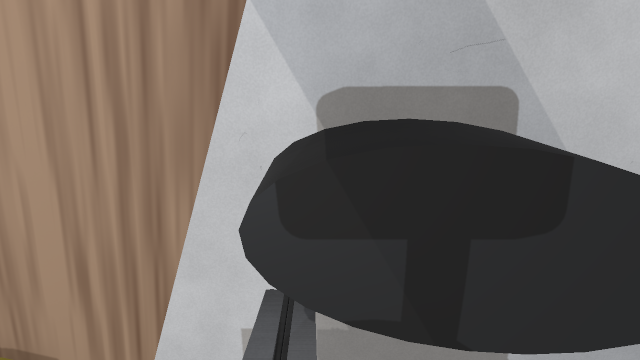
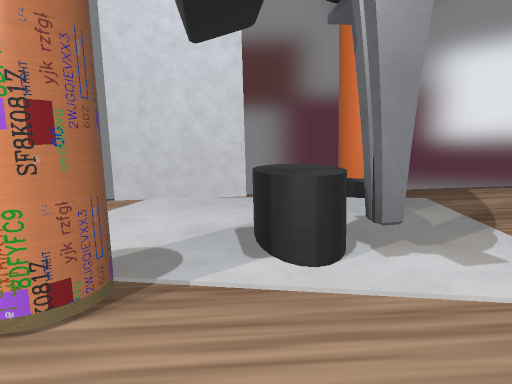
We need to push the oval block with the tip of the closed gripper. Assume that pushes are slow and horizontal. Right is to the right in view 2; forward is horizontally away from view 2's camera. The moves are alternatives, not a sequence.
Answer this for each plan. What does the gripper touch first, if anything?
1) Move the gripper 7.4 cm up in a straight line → Nothing
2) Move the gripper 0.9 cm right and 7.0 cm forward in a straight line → Nothing
